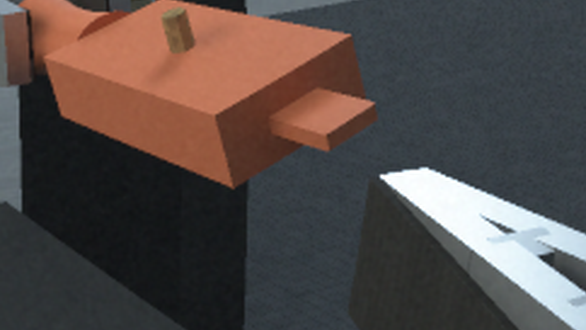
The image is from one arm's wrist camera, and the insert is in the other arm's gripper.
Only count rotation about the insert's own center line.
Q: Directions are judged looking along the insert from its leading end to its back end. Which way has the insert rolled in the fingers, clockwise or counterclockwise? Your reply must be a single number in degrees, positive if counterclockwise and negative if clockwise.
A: 14.2
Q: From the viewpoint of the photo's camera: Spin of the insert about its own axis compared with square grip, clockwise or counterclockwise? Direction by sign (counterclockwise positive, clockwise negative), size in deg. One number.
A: 14.2
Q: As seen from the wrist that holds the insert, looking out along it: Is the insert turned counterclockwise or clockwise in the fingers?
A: Clockwise
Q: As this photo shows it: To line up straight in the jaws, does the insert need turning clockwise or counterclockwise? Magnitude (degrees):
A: Clockwise, 14.2 degrees
